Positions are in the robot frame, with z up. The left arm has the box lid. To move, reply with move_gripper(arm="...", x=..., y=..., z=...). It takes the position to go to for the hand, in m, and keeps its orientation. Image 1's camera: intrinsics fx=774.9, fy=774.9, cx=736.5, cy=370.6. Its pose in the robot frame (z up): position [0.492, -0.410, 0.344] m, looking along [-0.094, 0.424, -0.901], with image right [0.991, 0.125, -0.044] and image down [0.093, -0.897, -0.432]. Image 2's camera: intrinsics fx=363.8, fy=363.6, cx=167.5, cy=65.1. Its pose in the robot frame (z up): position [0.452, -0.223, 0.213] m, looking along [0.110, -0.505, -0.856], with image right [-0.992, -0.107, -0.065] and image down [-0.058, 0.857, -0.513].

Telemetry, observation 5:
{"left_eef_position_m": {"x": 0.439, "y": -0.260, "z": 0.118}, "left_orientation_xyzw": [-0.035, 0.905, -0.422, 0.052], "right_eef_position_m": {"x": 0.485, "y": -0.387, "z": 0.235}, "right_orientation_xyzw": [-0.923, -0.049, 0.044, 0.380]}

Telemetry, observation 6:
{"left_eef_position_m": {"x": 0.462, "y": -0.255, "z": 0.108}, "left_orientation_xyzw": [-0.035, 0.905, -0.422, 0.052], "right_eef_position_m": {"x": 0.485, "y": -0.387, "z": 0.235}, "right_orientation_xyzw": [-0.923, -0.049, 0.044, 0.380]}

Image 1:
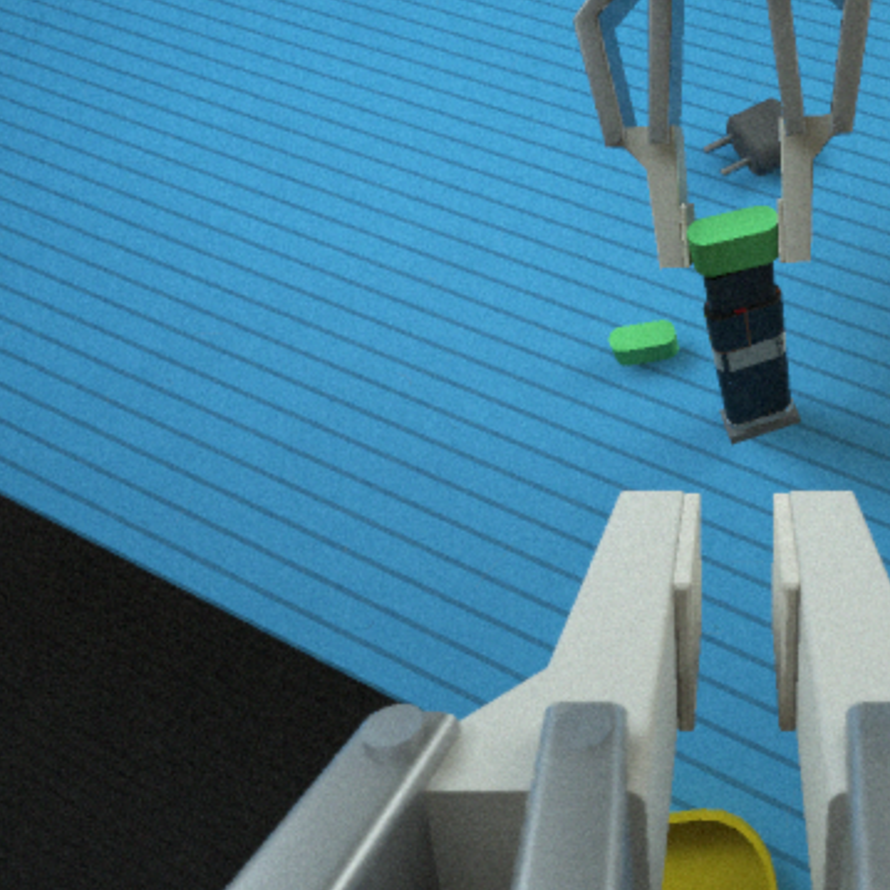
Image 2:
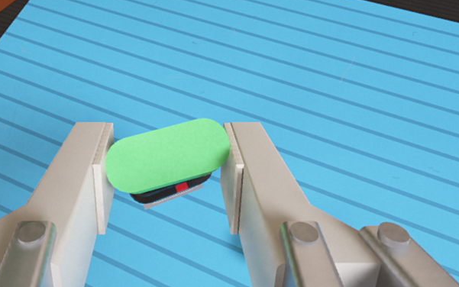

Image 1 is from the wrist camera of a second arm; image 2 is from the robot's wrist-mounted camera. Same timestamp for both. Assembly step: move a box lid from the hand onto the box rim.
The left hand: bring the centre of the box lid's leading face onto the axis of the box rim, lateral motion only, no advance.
move_gripper(arm="left", x=0.461, y=-0.253, z=0.108)
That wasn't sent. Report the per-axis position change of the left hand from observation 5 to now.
{"x": 0.023, "y": 0.005, "z": -0.010}
